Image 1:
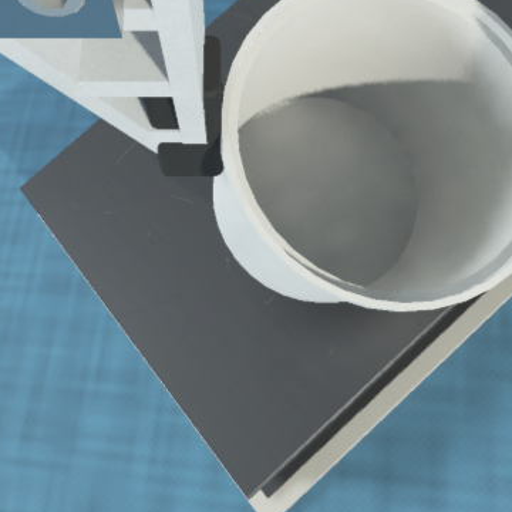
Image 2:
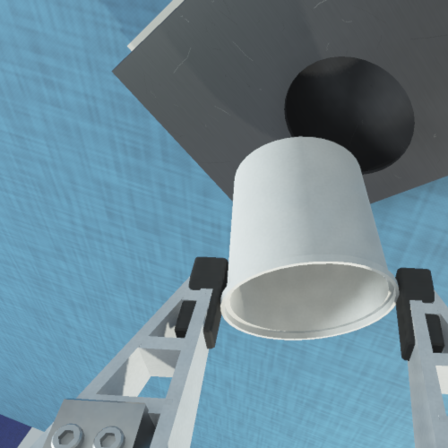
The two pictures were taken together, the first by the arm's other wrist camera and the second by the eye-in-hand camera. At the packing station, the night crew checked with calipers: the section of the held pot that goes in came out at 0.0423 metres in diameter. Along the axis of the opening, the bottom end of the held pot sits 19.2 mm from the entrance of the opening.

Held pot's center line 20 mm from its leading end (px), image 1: [346, 171]

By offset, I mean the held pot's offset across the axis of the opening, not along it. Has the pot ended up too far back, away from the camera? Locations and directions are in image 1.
No

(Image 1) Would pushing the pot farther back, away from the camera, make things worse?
No

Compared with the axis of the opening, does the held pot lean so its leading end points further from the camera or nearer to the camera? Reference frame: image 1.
Further
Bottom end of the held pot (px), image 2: [298, 182]
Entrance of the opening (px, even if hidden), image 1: [375, 160]
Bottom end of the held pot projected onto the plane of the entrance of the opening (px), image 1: [331, 225]

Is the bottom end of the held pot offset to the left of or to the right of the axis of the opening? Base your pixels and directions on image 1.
Left

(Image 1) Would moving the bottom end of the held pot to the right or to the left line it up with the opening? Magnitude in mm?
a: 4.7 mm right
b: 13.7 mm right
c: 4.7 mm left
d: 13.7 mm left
b
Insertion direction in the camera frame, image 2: [0.30, -0.67, 0.68]
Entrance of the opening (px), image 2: [346, 121]
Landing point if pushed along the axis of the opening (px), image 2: [314, 150]
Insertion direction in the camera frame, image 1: [0.25, 0.40, 0.88]
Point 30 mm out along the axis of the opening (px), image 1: [363, 97]
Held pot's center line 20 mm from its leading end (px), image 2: [303, 232]

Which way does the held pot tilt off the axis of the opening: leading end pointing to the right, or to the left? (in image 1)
Left
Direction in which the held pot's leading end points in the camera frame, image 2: [-0.08, -0.82, 0.57]
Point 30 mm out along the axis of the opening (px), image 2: [322, 174]
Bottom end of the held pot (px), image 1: [318, 194]

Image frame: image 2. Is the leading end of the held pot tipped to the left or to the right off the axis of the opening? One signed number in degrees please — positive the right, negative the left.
-24

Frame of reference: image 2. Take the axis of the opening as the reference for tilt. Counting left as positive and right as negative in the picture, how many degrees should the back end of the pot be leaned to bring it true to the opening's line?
24°
